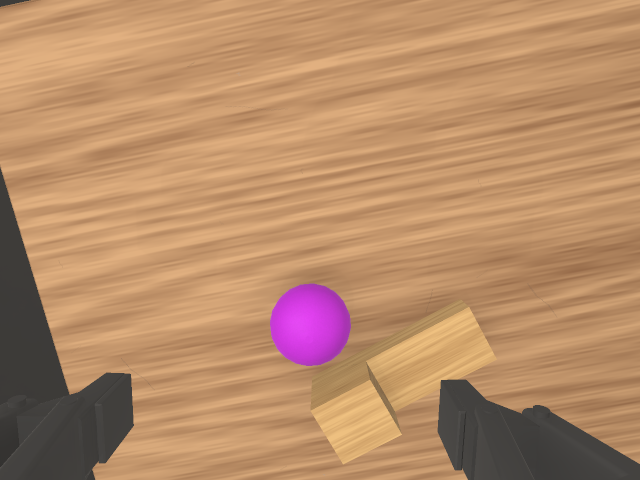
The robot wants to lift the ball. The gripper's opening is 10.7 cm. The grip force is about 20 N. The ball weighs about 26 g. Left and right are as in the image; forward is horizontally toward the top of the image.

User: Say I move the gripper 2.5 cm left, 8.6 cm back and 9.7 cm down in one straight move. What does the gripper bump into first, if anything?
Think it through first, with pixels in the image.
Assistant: Path of the gripper's tip: (285, 402) to (259, 449)
Height above the table: 10.3 cm to 0.7 cm
After 9.0 cm, a finger hits the stepped wooden block at (371, 424).
Answer: The stepped wooden block
